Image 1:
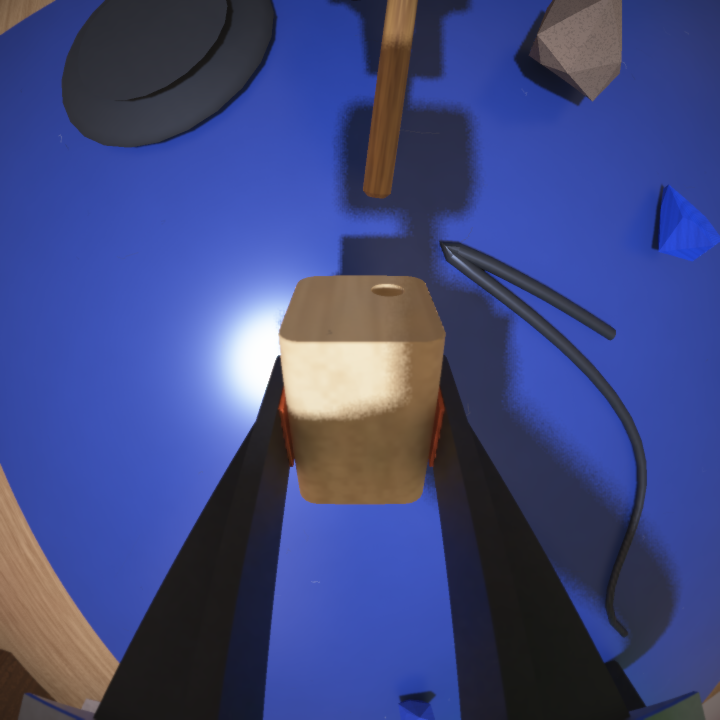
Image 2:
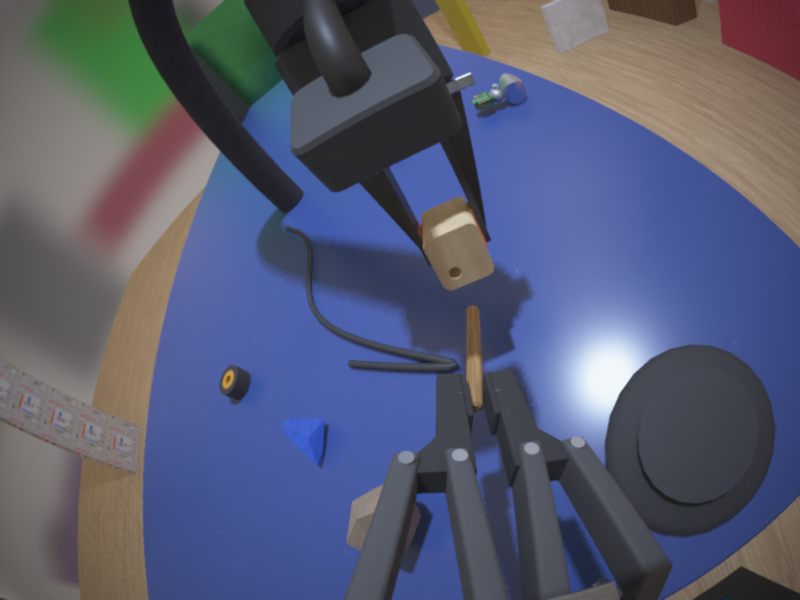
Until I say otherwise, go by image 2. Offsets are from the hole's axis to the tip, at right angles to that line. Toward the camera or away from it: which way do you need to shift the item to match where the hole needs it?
Toward
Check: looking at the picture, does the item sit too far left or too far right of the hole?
Too far right
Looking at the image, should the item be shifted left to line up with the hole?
Yes
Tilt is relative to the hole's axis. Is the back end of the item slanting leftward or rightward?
It slants leftward.
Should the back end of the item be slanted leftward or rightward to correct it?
It should be slanted rightward.
